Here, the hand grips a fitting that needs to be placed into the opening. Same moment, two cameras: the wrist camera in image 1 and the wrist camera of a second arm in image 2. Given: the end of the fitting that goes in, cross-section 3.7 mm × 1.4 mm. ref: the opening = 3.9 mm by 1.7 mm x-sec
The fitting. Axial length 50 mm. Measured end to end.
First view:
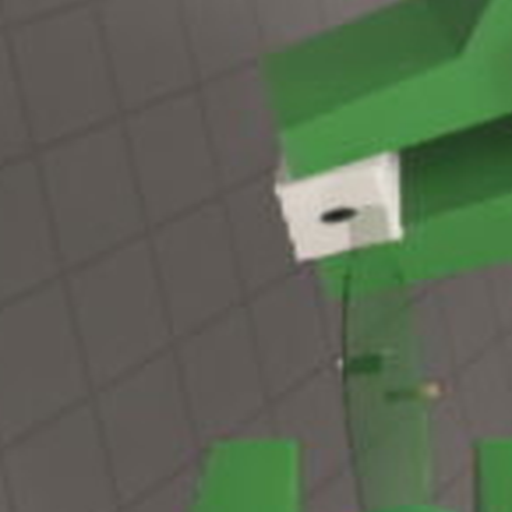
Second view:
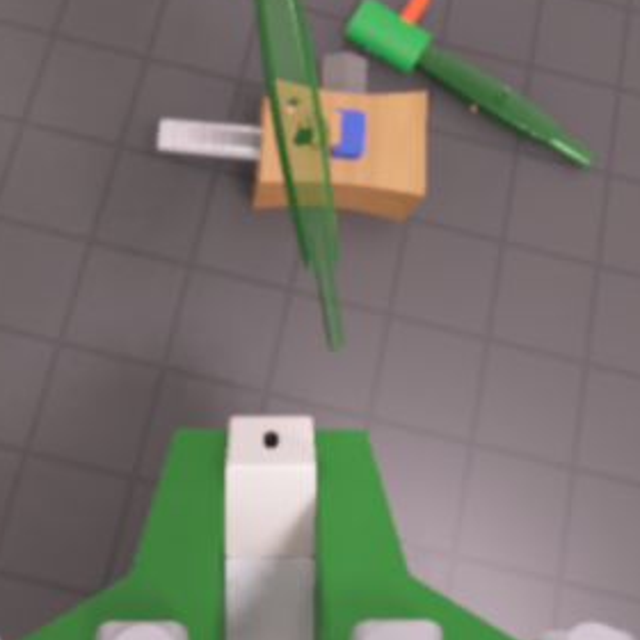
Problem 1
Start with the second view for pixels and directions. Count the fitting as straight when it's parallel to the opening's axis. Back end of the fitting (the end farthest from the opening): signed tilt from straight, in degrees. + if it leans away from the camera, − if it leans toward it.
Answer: -2°
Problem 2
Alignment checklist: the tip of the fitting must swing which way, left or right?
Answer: left
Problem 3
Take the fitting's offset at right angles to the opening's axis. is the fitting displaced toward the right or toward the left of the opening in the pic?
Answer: toward the right
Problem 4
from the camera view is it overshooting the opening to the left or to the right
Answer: to the right
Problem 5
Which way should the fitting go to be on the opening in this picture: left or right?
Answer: left
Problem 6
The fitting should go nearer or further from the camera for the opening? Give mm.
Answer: Further, 4.4 mm.
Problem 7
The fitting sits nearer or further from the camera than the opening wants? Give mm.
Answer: Nearer, 4.4 mm.
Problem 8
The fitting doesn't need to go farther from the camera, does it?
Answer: Yes, it does.
